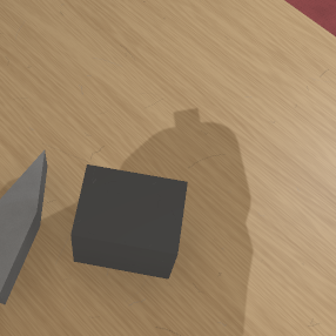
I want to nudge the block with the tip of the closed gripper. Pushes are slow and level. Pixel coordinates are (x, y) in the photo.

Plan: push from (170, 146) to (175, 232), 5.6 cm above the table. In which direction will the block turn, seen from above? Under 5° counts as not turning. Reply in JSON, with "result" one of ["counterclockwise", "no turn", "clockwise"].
{"result": "clockwise"}
